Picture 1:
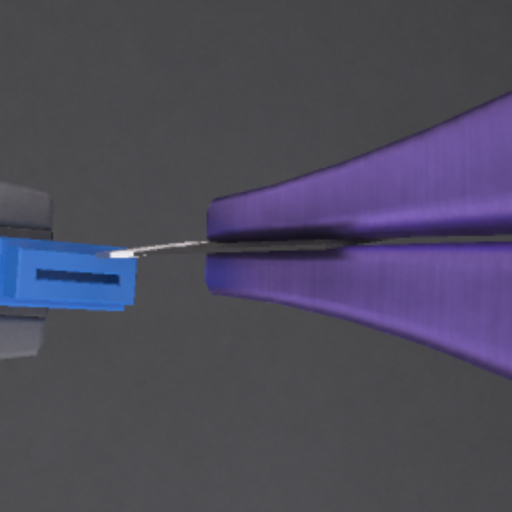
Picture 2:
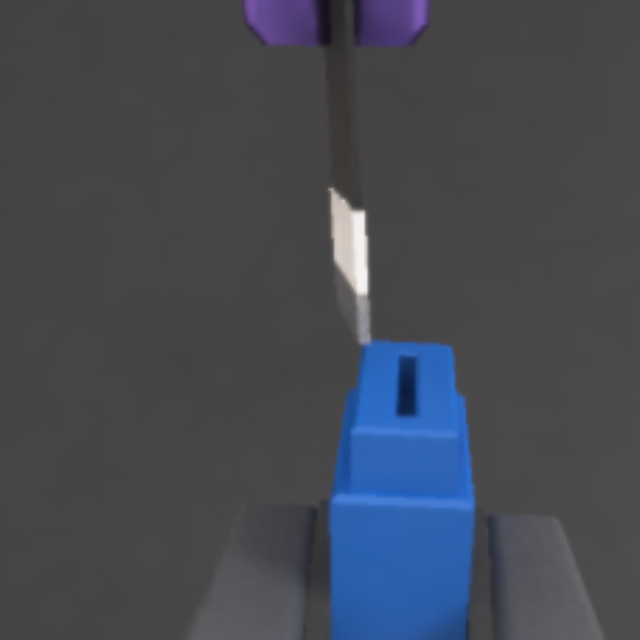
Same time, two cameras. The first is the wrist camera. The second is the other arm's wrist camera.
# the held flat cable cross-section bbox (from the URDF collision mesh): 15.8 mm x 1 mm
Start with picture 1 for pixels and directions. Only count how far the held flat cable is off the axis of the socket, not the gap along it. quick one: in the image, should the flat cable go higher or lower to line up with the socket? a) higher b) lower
b

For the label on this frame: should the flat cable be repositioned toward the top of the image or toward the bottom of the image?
Bottom

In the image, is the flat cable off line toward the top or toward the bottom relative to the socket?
Toward the top

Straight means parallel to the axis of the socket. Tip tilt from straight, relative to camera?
3° toward the camera.

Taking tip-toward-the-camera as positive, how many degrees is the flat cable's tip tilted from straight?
3 degrees

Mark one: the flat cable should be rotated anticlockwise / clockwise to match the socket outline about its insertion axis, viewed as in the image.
clockwise

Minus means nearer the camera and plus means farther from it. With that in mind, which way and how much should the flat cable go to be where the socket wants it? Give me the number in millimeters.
-9.1 mm

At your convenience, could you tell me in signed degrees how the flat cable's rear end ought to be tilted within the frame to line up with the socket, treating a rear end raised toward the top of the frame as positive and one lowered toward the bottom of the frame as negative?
-3°

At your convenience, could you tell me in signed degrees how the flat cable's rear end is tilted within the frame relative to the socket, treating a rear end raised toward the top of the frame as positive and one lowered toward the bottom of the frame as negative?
+3°

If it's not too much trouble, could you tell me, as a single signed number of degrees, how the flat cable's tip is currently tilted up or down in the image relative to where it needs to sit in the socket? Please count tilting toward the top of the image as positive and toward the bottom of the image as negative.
-3°

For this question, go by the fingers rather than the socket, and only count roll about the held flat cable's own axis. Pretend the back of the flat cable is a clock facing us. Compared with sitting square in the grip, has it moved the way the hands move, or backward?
It has moved backward, 10°.

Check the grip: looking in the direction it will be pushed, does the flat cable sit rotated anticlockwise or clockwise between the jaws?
It sits rotated anticlockwise between the jaws.
